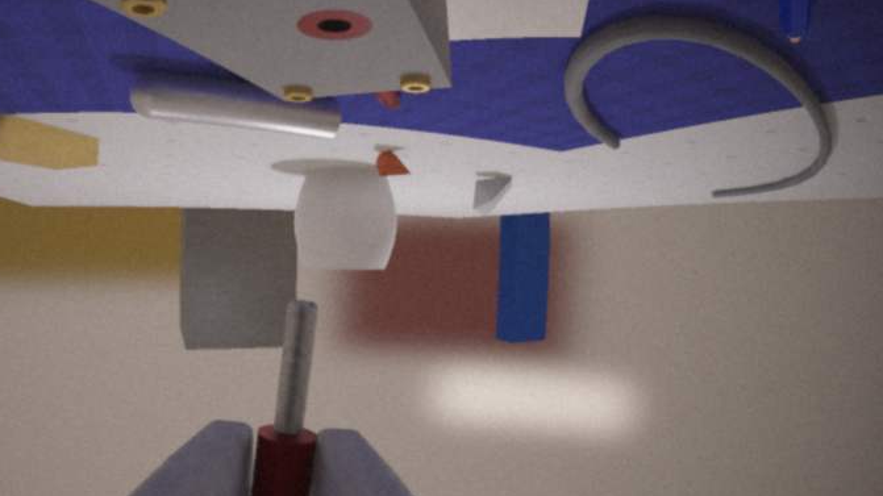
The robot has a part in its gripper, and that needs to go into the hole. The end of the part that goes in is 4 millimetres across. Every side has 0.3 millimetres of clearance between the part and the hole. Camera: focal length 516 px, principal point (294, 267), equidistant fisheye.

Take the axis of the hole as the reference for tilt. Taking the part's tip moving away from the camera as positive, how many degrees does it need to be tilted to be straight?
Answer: -3°

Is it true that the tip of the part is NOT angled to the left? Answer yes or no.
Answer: yes

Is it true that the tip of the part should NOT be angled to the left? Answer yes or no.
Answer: no

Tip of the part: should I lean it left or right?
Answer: Left.

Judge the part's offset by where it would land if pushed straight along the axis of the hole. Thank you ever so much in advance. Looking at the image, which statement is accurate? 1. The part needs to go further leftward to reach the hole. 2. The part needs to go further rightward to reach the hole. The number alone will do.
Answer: 2

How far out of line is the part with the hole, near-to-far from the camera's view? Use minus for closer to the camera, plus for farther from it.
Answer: +3.6 mm
